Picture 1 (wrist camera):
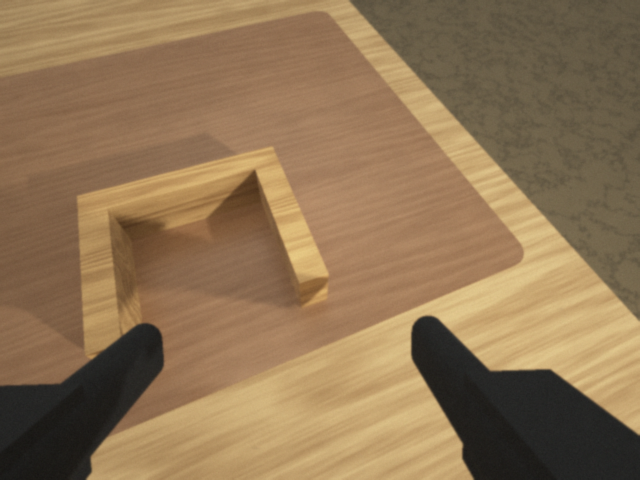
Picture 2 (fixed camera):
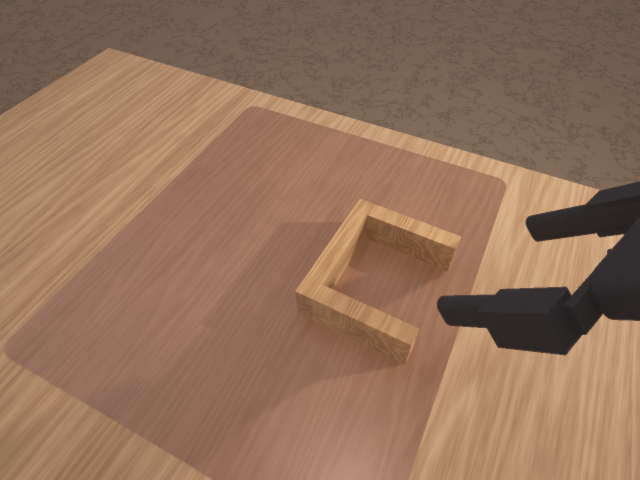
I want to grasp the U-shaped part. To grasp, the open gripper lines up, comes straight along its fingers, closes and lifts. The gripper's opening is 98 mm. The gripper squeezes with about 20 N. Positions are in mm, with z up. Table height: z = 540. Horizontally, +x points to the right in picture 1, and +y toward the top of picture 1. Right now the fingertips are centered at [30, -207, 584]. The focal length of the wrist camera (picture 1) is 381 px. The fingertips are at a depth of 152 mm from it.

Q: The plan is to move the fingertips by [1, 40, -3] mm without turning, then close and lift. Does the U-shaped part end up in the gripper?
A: No.

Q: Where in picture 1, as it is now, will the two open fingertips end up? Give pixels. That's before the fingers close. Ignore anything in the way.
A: [188, 264] and [400, 259]

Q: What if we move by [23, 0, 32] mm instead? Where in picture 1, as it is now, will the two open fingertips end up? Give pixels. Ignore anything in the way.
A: [203, 319] and [500, 311]

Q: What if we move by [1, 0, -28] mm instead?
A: [187, 366] and [400, 360]

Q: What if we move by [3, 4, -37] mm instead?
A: [197, 363] and [398, 357]

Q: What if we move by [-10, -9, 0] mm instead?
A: [133, 370] and [387, 363]

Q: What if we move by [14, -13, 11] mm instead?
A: [184, 376] and [458, 368]

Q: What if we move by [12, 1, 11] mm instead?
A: [188, 336] and [449, 329]

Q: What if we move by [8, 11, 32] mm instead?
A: [165, 288] and [448, 281]
